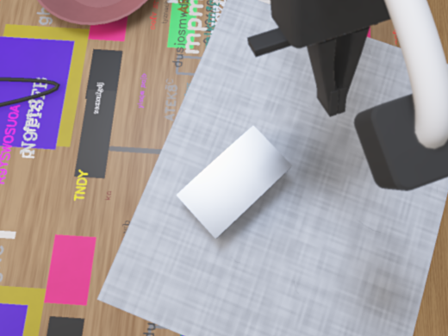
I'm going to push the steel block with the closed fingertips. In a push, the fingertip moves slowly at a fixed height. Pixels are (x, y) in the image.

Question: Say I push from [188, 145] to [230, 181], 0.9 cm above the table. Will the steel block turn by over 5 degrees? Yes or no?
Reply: No
